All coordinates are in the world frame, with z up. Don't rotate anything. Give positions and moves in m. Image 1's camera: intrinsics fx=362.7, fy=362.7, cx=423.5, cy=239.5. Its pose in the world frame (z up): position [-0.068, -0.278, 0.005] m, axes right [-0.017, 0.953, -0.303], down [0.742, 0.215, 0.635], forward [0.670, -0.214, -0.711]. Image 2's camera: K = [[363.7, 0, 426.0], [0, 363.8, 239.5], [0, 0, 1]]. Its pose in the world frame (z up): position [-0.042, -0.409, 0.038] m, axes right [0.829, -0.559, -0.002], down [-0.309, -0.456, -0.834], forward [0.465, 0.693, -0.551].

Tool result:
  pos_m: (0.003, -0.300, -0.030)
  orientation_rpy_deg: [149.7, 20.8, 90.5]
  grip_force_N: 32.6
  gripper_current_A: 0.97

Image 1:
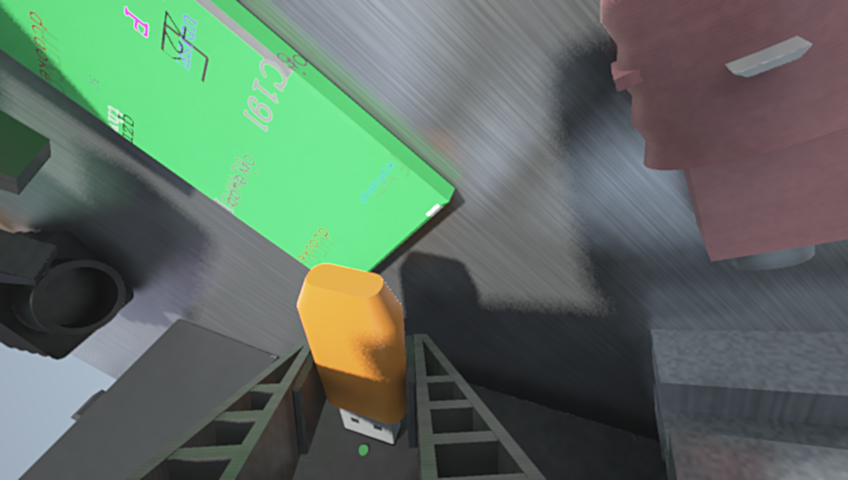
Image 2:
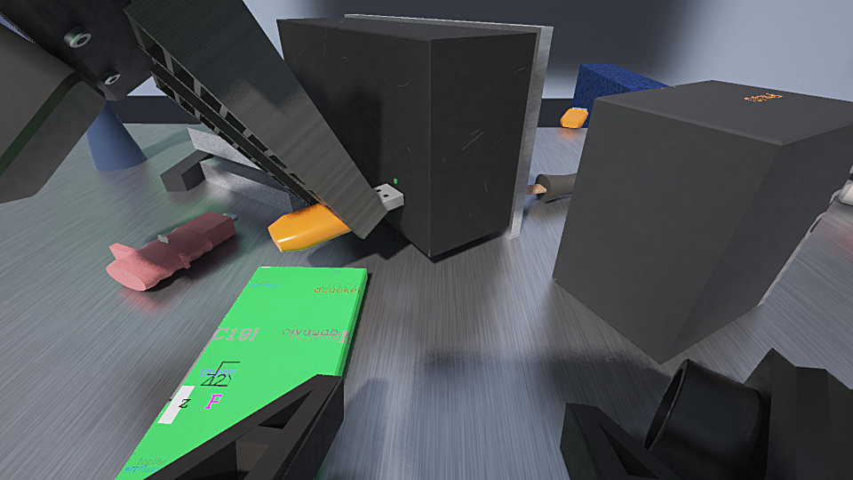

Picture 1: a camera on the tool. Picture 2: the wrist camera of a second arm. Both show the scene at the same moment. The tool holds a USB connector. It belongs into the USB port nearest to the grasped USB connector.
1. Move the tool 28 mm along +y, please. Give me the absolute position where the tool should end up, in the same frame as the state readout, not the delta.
(0.003, -0.272, -0.030)
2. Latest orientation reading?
[149.7, 20.8, 90.5]
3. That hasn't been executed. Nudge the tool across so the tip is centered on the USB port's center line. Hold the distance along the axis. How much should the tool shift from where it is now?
(0.000, 0.000, 0.000)
